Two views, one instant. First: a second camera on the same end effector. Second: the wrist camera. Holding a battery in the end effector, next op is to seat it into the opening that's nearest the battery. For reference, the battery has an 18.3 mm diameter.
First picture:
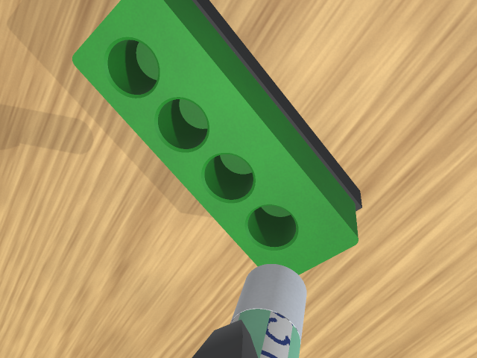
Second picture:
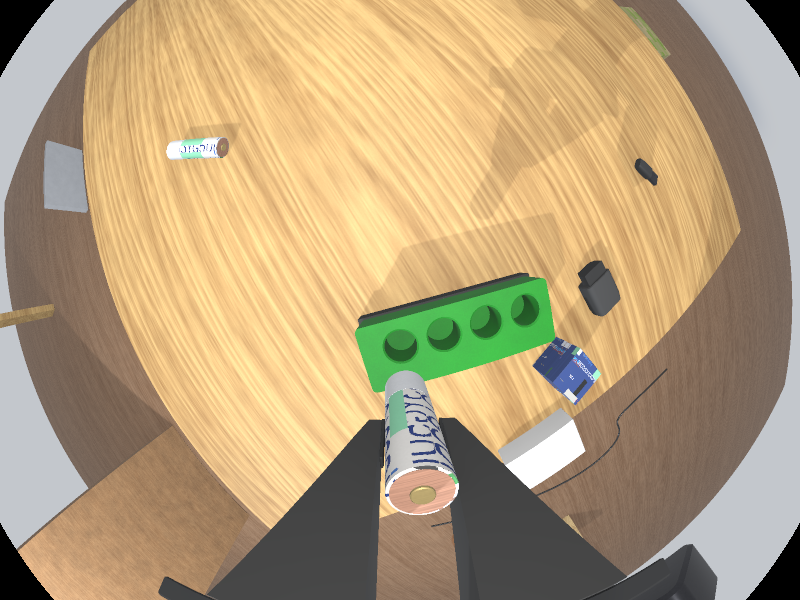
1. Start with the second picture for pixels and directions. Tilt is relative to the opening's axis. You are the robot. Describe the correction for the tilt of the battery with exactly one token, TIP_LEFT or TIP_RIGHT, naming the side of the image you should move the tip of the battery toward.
TIP_RIGHT
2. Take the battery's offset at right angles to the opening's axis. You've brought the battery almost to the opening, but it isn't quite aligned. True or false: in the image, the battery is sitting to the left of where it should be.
False
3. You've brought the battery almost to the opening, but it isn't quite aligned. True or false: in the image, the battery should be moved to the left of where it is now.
True
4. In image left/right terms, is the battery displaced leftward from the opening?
No
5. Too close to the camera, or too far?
Too far.
